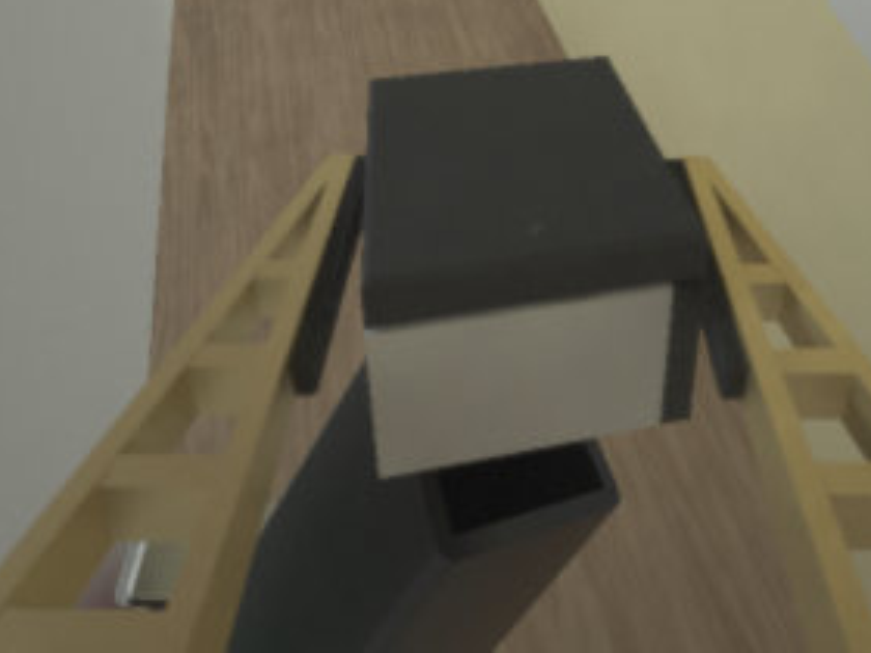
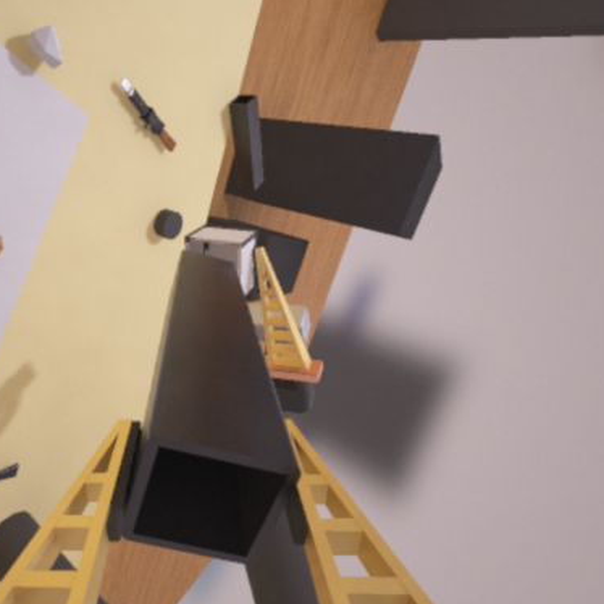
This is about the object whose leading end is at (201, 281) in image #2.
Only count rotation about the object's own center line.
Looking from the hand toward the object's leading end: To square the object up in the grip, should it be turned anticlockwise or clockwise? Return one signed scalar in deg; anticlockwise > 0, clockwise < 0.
16

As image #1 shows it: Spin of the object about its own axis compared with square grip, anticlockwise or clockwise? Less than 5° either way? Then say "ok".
Anticlockwise

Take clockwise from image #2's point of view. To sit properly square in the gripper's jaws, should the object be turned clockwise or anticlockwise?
Anticlockwise

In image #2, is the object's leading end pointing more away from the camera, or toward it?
Away

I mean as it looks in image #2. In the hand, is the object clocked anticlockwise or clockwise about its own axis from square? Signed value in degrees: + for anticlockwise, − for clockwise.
-16
